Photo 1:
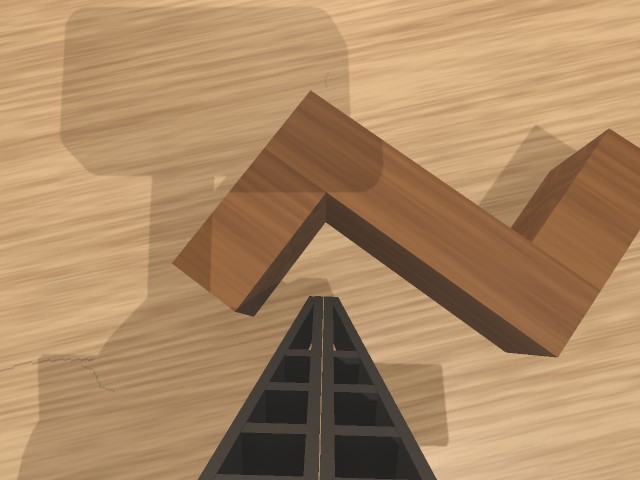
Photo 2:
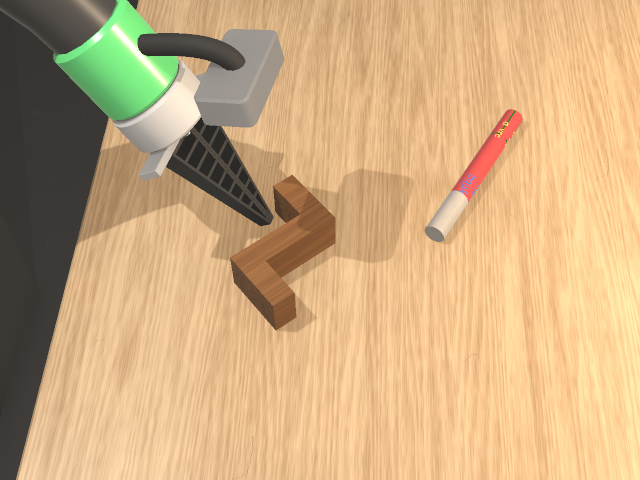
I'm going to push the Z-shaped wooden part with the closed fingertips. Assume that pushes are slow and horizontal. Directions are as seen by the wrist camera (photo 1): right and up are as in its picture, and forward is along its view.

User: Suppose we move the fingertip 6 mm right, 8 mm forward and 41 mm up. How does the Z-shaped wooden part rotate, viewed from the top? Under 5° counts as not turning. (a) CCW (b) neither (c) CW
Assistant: c
